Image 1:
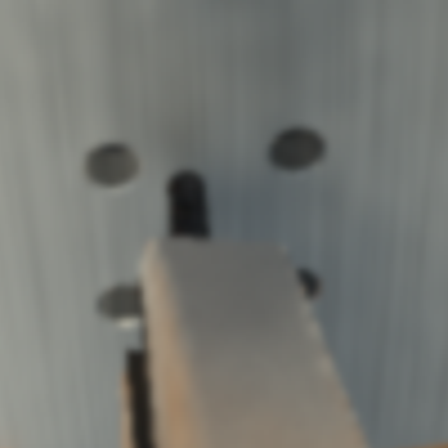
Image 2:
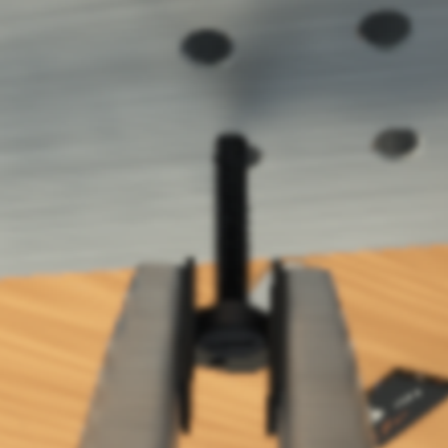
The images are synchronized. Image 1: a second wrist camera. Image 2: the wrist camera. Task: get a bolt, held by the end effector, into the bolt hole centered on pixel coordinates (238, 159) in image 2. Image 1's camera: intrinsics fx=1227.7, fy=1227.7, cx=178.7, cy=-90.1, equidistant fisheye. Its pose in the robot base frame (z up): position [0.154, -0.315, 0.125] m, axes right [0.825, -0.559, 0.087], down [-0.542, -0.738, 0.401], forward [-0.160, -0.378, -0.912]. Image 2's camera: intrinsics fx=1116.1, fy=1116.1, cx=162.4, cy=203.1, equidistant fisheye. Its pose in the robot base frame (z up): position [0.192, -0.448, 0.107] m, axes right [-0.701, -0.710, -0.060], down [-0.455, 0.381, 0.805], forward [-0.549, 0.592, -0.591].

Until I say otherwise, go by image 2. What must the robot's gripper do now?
Swing the bolt's rear end 2° nearer to the camera, pivoting on its leading end. Shift the bolt 1 mm to the right and 7 mm further from the camera. Then push it straight in.
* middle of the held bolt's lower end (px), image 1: (185, 184)
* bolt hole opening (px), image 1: (112, 168)
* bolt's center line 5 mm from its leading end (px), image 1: (188, 215)
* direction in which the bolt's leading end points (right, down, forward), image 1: [-0.04, -0.42, 0.91]
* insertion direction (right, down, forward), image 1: [-0.09, -0.40, 0.91]
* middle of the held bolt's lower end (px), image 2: (231, 141)
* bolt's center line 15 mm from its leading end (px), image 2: (231, 254)
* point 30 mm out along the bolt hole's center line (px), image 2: (232, 382)
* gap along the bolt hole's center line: 3 mm
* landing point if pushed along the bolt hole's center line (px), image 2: (231, 120)
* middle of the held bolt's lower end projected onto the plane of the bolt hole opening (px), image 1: (183, 166)
